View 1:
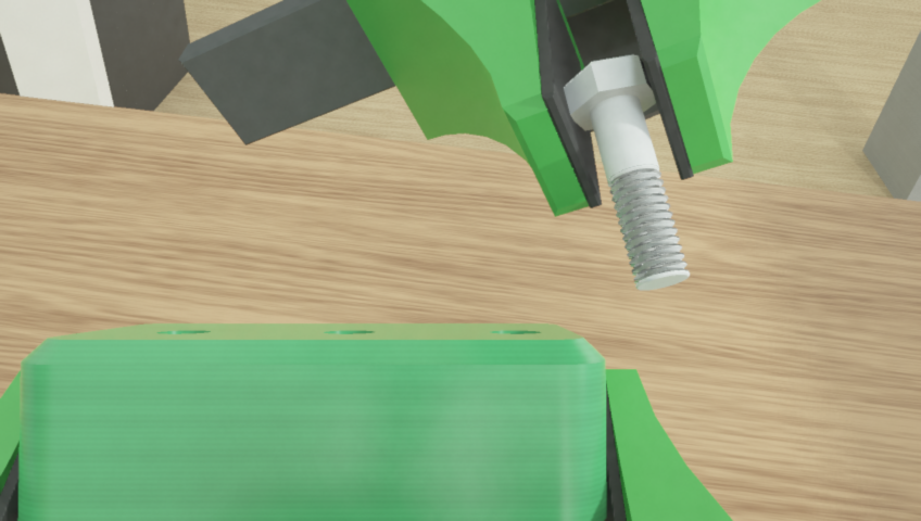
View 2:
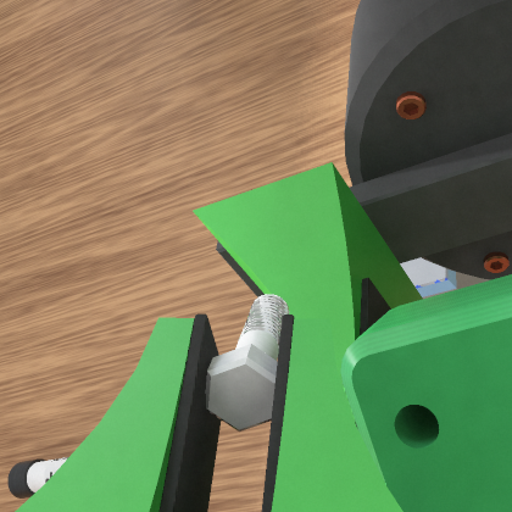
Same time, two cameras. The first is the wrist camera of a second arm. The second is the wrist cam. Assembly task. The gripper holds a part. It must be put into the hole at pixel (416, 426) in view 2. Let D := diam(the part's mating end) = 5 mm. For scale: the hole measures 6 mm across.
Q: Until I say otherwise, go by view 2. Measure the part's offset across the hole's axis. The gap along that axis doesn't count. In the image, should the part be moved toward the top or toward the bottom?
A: Bottom
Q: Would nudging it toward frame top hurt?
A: Yes
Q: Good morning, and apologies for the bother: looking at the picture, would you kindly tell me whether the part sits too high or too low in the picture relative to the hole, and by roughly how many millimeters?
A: Too high, by 15.7 mm
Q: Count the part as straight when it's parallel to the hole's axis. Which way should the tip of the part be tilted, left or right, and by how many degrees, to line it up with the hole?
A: Right, 15 degrees
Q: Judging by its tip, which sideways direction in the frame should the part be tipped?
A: Right
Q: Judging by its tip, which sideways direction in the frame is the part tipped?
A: Left
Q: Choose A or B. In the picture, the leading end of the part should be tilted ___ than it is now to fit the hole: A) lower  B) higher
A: A
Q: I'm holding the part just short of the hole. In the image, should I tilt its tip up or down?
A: Down
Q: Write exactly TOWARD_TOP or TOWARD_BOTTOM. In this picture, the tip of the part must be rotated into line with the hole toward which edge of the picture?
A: TOWARD_BOTTOM
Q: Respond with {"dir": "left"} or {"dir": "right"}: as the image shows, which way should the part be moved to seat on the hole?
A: {"dir": "right"}
